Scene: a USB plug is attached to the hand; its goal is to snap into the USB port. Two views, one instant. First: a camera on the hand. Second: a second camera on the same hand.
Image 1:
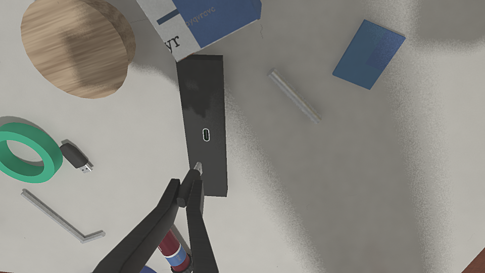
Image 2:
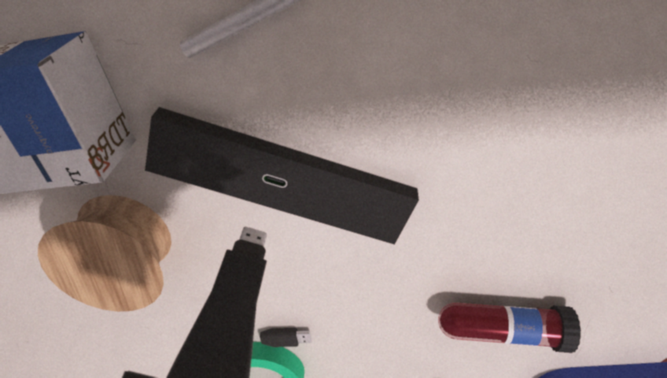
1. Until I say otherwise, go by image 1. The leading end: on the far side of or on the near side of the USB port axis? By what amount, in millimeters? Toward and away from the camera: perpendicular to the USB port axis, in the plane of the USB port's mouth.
near side, 2.3 mm

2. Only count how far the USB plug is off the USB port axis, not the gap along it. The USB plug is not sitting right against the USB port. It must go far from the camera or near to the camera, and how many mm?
Far from the camera, by 2.3 mm.

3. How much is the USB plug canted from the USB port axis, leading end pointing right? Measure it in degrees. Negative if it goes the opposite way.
9

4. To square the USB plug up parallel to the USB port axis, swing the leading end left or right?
left

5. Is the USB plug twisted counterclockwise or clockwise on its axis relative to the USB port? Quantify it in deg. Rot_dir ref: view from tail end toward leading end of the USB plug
0°

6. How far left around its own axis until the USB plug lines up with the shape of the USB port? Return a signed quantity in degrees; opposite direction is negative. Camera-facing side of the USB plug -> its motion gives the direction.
0

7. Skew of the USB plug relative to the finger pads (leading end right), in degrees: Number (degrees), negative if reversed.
9
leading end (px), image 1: (199, 167)
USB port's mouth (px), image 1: (206, 134)
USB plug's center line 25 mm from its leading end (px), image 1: (181, 201)
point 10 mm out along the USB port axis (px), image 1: (203, 144)
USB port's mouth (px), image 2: (274, 181)
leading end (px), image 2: (255, 231)
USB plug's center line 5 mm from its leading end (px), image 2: (251, 242)
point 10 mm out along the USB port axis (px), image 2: (270, 196)
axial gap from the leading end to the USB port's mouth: 33.1 mm
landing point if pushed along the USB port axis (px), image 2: (272, 175)
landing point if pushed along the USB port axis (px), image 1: (209, 132)

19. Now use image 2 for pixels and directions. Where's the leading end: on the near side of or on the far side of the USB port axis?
near side
